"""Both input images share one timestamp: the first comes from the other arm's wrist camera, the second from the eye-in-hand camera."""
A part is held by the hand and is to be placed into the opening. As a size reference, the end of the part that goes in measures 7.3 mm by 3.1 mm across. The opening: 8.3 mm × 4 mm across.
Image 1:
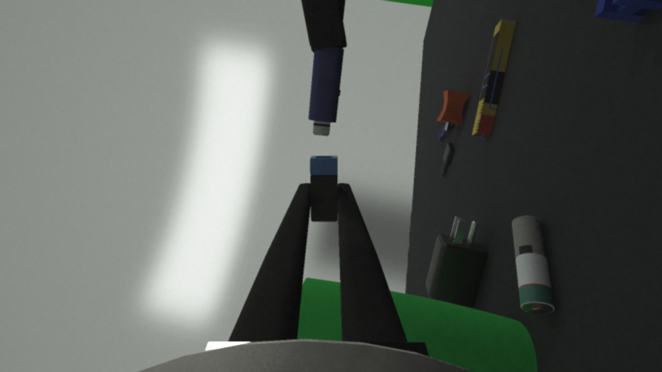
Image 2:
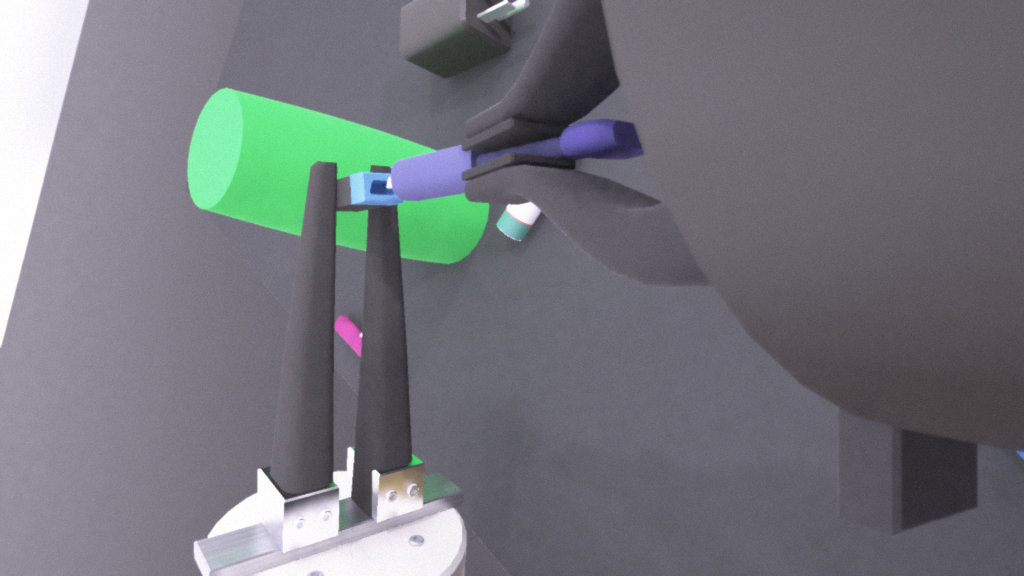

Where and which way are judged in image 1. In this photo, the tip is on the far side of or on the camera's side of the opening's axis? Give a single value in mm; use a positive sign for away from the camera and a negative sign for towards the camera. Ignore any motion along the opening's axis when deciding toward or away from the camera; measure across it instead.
0.0
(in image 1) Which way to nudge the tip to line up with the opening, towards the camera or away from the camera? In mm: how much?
0.0 mm
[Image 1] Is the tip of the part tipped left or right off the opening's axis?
left
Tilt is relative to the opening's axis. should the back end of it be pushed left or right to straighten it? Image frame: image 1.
left
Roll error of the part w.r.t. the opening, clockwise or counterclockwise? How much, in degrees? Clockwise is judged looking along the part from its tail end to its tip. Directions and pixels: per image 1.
counterclockwise, 2°
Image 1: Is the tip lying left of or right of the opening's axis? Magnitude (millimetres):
left, 1.4 mm
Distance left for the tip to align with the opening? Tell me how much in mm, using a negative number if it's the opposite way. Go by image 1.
-1.4
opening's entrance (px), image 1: [324, 156]
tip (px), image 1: [320, 135]
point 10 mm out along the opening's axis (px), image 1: [323, 134]
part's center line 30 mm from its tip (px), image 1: [327, 63]
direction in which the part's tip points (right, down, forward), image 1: [-0.11, 0.96, 0.26]
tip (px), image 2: [396, 183]
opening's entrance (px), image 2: [383, 187]
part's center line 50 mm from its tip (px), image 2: [537, 154]
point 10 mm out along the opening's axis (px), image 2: [401, 183]
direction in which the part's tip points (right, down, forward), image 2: [-0.71, 0.00, 0.70]
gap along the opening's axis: 9.8 mm
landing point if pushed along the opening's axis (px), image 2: [378, 187]
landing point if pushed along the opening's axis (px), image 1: [320, 157]
